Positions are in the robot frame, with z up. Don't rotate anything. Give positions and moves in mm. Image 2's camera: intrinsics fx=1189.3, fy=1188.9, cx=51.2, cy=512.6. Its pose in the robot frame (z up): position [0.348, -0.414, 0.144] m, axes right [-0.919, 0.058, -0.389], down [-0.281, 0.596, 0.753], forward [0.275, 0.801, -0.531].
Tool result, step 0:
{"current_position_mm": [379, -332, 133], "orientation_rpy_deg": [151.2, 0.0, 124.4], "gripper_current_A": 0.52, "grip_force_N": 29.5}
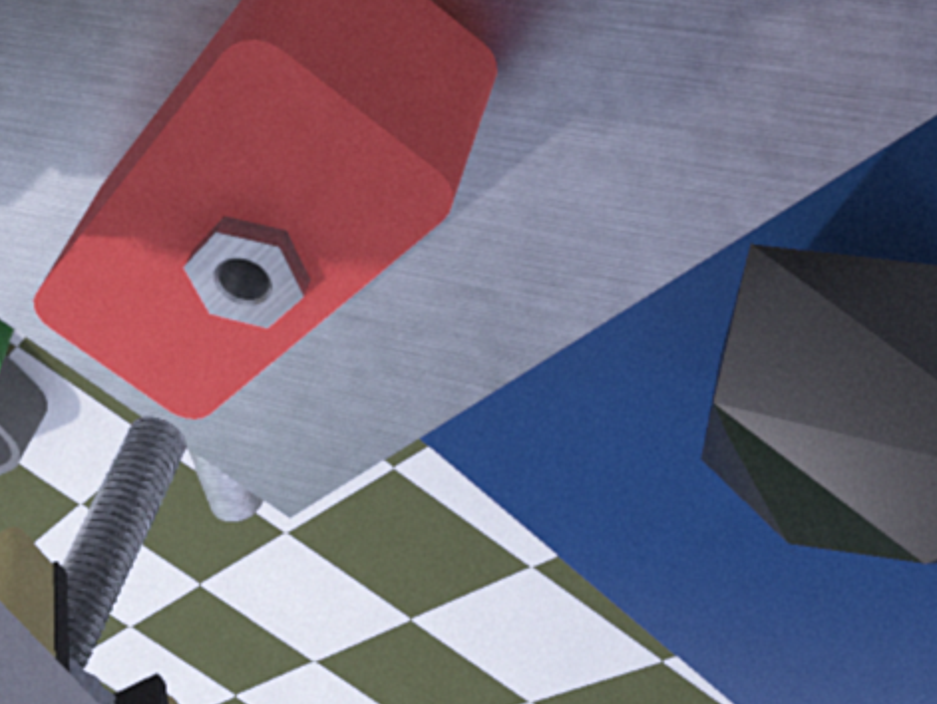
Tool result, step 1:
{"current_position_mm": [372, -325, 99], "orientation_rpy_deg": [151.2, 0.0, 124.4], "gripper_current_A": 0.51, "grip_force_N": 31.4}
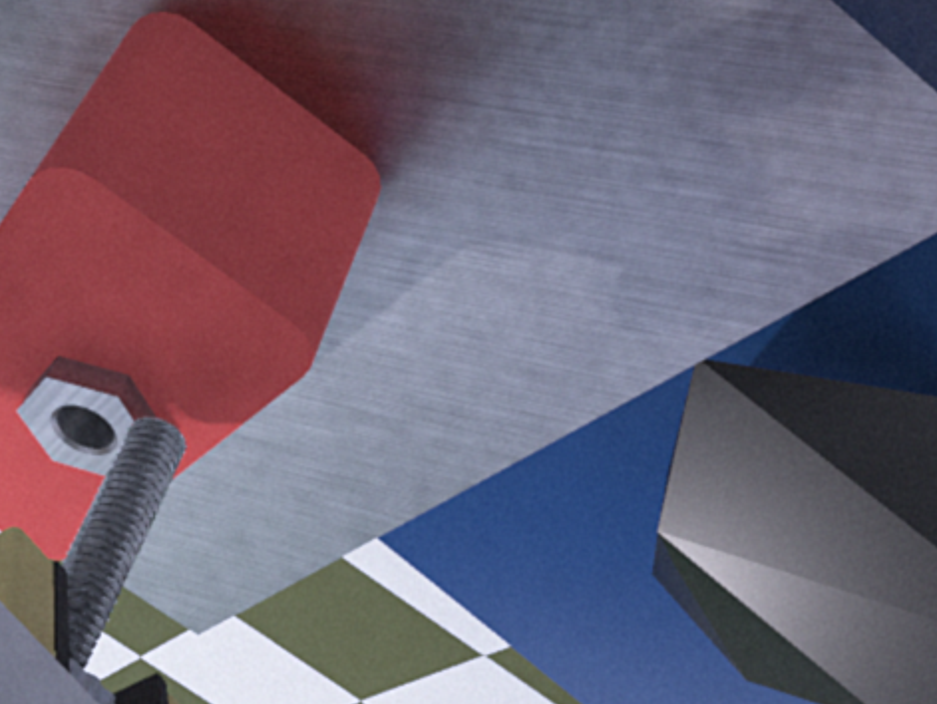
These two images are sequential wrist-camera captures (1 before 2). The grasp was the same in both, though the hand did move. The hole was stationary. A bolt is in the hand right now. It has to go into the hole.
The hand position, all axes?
[372, -325, 99]

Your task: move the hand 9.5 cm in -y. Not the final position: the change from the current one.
[0, -95, 0]

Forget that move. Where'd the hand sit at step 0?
[379, -332, 133]
